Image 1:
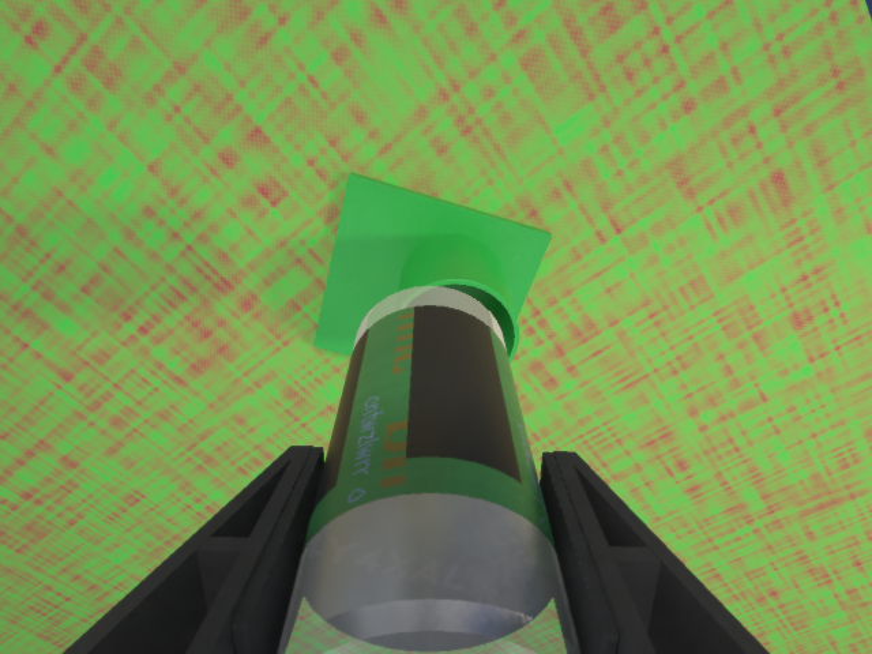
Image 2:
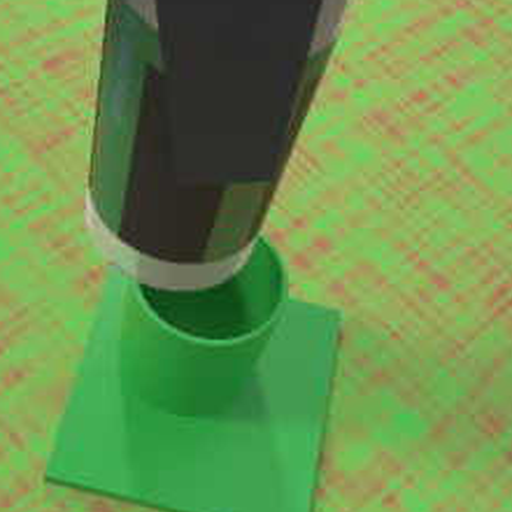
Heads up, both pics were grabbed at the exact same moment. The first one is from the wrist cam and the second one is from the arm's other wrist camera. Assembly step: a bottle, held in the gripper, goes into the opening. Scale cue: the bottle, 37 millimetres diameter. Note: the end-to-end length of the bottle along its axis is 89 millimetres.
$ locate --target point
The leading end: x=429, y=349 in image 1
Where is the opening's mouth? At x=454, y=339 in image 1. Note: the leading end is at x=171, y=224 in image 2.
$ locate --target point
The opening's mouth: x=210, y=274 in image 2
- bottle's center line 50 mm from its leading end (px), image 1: x=429, y=515
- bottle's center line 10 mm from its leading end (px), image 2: x=178, y=194
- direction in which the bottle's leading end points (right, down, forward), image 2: [-0.22, 0.44, 0.87]
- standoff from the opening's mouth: 31 mm
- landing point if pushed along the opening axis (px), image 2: x=155, y=297
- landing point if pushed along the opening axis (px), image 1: x=431, y=297
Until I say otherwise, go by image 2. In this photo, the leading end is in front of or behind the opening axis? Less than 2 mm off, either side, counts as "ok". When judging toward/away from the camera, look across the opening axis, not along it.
in front
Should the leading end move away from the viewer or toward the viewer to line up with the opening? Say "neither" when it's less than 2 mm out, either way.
away
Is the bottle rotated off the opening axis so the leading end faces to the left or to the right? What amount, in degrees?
left, 1 degree
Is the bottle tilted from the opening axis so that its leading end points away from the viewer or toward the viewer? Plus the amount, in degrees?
toward, 2 degrees
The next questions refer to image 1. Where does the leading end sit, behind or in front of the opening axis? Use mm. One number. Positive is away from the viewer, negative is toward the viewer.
-15
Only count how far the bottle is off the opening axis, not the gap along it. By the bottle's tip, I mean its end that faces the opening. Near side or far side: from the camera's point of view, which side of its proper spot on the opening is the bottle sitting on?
Near side
